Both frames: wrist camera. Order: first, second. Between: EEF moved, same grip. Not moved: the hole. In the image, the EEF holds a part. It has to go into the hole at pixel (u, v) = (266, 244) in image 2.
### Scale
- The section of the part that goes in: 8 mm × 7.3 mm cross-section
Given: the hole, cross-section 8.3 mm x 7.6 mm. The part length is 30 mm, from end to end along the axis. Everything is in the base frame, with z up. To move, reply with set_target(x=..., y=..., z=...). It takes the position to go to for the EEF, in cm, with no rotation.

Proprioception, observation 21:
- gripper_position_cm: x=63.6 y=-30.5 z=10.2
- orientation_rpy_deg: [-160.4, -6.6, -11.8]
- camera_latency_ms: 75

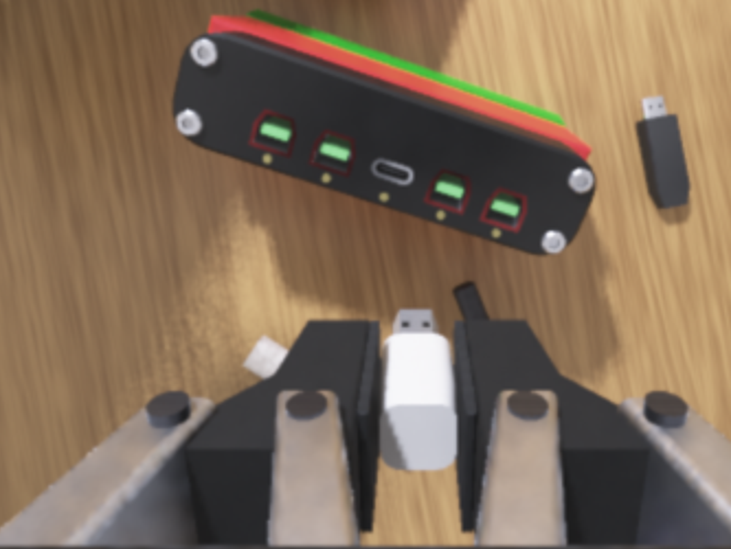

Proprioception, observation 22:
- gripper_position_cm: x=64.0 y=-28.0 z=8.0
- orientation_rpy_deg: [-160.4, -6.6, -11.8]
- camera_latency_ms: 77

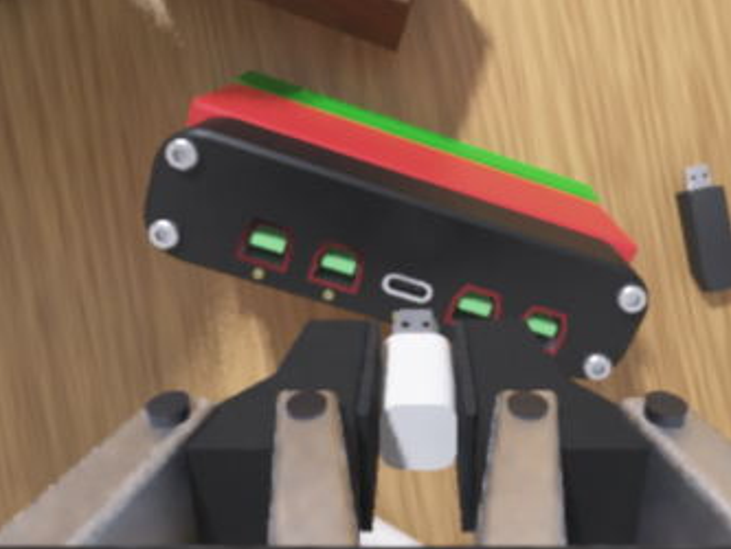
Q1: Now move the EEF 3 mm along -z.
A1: set_target(x=64.0, y=-28.0, z=7.7)
